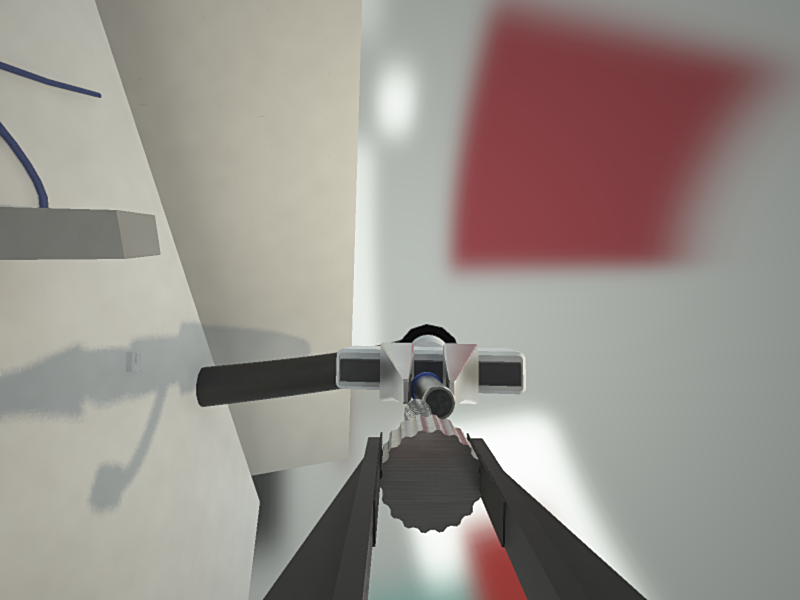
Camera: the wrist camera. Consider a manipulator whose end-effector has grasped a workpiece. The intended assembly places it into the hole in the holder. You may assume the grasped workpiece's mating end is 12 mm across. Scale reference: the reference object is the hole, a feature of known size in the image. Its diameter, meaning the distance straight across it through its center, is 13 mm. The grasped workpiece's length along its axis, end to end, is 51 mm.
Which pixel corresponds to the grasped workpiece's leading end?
(417, 411)
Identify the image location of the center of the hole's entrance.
(438, 403)
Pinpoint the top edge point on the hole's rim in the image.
(438, 389)
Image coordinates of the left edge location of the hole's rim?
(425, 403)
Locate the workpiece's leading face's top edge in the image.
(417, 398)
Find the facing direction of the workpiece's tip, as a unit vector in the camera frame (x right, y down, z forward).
[-0.02, -0.01, 1.00]
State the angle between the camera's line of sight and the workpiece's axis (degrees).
21
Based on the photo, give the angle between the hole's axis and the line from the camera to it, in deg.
19
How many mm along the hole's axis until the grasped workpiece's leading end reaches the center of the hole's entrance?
5.0 mm
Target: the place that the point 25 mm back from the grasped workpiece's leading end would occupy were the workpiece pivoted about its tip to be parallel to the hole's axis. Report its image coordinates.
(428, 431)
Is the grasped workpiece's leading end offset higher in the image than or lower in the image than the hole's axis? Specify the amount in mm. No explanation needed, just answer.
2.1 mm lower
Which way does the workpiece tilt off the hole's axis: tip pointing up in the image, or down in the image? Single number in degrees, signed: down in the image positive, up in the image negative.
-5
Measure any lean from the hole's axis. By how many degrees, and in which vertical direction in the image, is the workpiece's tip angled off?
5° up
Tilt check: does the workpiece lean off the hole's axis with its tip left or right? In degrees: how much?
5 degrees right
